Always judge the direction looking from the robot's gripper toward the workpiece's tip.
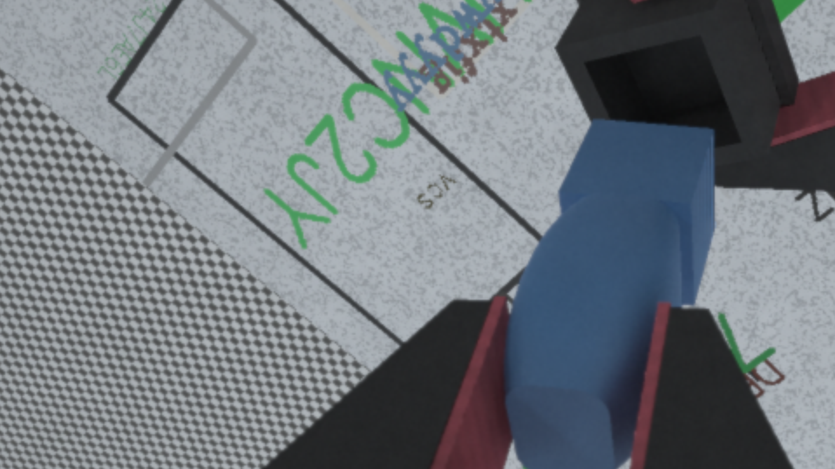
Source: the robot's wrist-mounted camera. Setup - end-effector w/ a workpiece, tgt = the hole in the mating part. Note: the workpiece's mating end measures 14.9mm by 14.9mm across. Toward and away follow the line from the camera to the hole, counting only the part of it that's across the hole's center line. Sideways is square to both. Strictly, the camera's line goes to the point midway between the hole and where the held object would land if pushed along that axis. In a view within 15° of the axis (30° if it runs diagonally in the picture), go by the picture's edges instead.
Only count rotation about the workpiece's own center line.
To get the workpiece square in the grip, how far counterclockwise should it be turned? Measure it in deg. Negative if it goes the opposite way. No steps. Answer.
0
